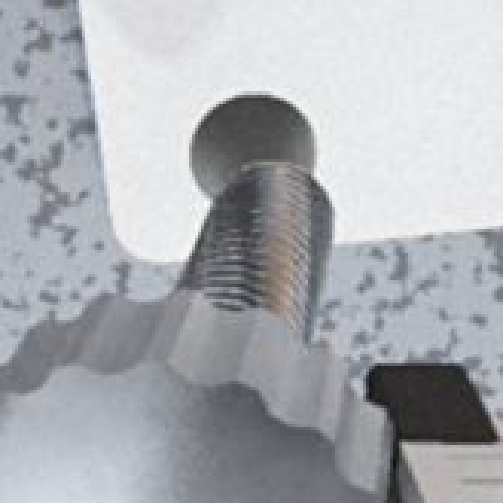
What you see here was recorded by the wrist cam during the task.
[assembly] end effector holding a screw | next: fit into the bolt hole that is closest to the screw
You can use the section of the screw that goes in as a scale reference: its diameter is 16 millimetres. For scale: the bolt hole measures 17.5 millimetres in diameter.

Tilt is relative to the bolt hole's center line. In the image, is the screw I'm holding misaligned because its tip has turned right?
Yes

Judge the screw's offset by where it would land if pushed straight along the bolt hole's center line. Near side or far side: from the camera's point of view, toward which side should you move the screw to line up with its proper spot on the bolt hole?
Near side

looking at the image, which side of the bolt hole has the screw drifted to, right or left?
right

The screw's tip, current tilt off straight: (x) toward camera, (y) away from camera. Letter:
y

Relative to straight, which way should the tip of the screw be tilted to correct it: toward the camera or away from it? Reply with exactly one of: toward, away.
toward
